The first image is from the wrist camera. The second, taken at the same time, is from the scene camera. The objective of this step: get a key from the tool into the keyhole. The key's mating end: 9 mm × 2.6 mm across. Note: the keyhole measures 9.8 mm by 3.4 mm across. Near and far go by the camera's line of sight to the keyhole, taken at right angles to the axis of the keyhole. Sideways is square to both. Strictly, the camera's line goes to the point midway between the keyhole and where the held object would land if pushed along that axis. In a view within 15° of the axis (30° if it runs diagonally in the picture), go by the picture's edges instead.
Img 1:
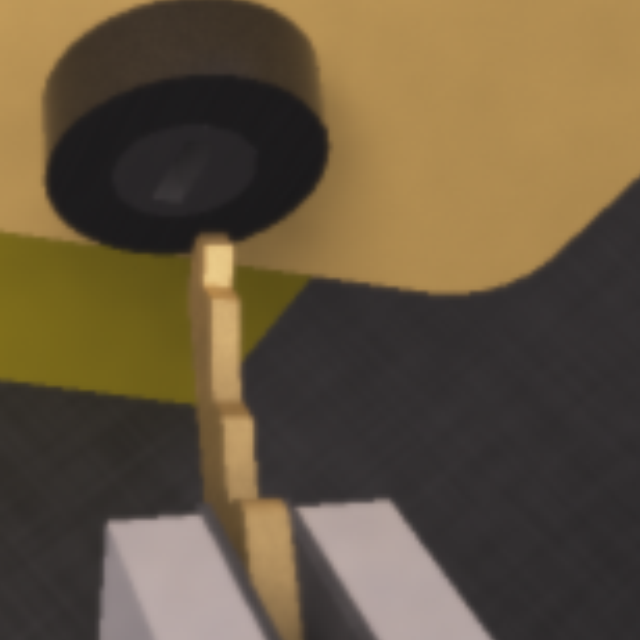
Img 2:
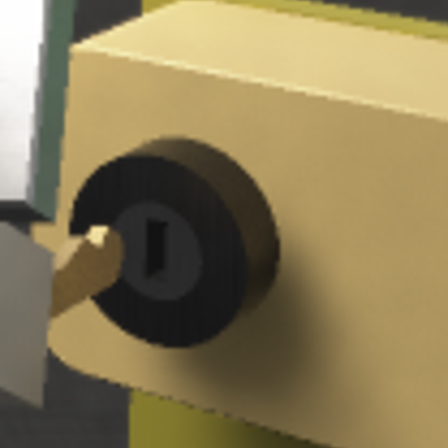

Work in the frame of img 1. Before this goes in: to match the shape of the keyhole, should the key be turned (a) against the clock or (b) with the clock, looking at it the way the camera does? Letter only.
b

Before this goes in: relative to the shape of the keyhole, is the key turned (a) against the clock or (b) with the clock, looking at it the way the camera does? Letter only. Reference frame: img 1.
a

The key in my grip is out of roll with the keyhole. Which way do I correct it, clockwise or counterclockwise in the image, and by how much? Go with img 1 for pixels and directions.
Clockwise, by 10.4°.

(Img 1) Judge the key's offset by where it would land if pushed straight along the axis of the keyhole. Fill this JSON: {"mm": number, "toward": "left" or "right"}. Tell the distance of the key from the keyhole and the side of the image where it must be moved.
{"mm": 1.9, "toward": "left"}

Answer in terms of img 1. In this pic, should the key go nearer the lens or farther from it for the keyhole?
Farther

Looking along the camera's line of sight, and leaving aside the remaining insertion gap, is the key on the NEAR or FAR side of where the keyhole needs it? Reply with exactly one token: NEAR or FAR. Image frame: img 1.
NEAR
